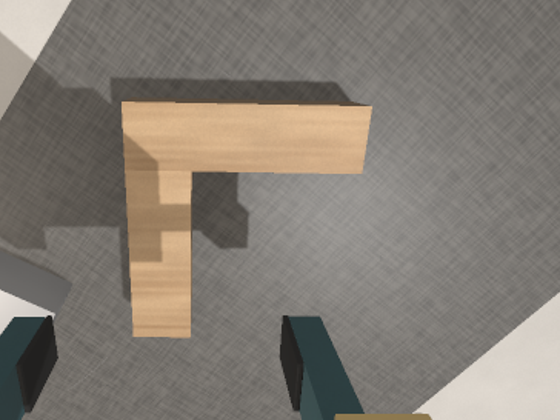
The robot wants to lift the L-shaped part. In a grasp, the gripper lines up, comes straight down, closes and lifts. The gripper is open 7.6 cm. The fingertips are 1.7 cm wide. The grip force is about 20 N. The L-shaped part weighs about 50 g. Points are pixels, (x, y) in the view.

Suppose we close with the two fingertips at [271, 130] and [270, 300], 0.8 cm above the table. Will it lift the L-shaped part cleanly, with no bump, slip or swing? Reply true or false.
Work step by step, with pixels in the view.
Way in: a finger hits the L-shaped part at [253, 133].
Answer: false
